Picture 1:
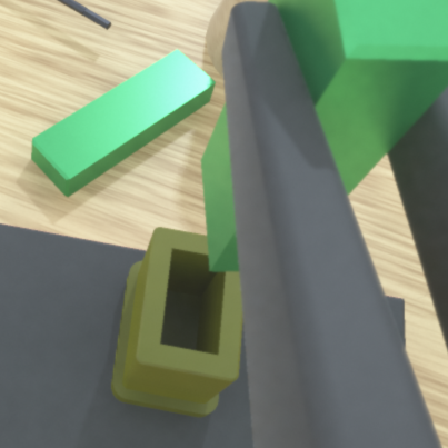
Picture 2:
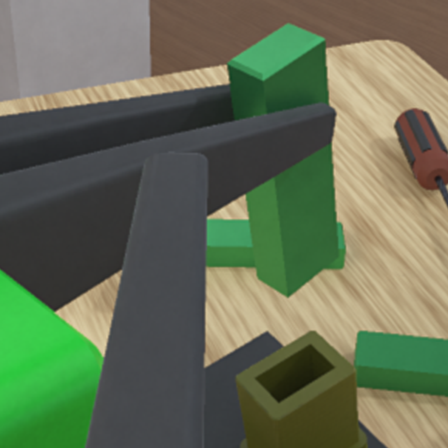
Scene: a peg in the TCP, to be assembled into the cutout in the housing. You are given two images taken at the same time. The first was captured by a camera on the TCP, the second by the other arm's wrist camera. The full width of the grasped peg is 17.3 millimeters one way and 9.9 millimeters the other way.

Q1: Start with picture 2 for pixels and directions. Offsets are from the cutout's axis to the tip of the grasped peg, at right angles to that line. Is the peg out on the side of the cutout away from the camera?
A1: Yes
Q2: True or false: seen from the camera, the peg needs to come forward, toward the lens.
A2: True
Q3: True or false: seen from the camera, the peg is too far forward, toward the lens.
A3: False
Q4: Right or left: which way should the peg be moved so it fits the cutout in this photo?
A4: left
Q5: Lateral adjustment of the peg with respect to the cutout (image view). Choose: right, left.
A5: Left
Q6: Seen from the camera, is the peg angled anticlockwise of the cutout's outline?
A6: Yes
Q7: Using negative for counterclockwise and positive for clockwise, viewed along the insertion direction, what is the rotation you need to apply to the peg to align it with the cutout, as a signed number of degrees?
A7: +10°
